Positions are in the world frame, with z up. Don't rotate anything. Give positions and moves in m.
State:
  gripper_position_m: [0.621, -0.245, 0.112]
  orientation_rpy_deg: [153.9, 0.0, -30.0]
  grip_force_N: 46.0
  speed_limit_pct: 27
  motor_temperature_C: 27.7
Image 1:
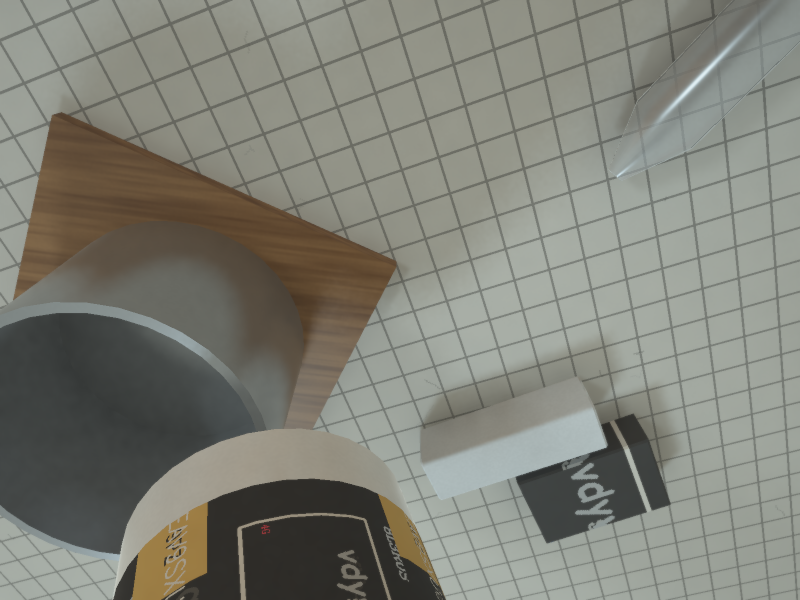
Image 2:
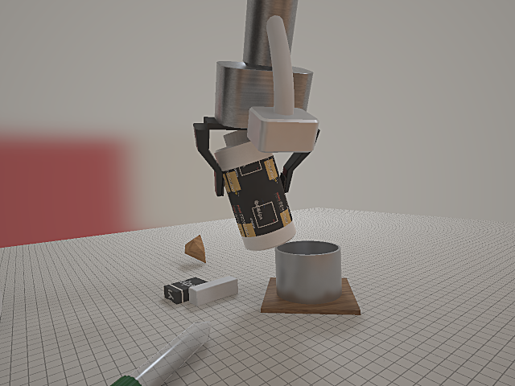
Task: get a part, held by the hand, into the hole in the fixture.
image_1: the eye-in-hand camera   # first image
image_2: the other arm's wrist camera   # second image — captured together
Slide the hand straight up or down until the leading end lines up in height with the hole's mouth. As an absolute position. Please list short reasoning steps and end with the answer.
Now at [0.621, -0.245, 0.112]
Move by [0.000, 0.000, -0.008]
x: 0.621 + 0.000 = 0.621
y: -0.245 + 0.000 = -0.245
z: 0.112 - 0.008 = 0.104
Answer: [0.621, -0.245, 0.104]
